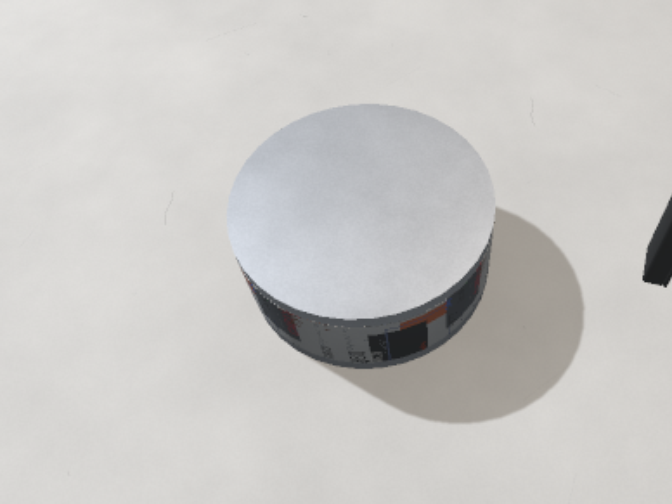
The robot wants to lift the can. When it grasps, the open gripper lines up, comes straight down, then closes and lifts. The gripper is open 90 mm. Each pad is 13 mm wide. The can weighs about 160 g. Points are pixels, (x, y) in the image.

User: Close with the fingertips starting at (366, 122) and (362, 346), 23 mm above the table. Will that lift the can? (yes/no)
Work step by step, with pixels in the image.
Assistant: Way in: clear.
The fingers overlap it by 12 mm from their tips.
Width at the pads: 84 mm
Once gripped, the pads press on it head-on.
Weight: about 160 g
Center of mass: (366, 232), 2 mm horizontally from the middle of where it's gripped
The pads can hold that.
Answer: yes
